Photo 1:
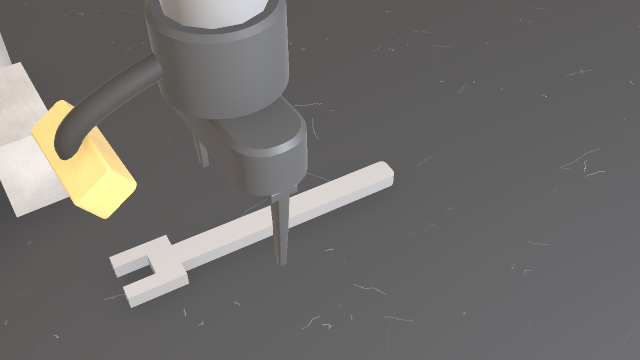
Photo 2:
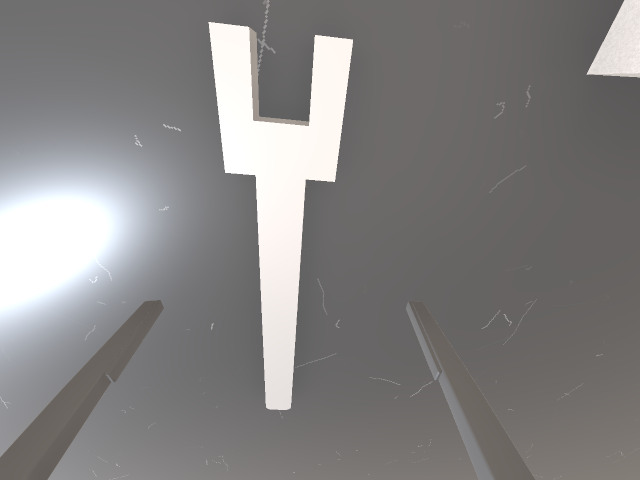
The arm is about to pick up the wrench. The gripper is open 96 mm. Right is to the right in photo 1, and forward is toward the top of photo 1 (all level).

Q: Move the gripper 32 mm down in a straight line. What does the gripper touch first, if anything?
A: The table
